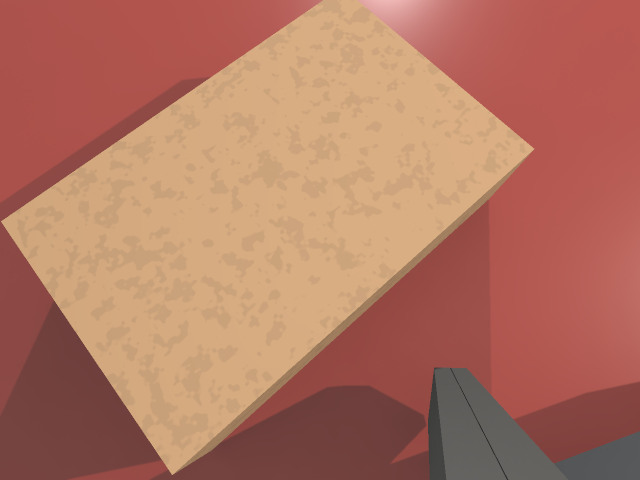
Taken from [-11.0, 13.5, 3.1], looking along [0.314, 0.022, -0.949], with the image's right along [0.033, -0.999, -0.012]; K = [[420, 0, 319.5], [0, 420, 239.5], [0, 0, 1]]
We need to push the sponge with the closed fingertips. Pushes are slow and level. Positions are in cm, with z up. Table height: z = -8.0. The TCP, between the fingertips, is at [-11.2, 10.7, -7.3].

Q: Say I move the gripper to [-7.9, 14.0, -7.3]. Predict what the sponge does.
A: It slides along with almost no turn.
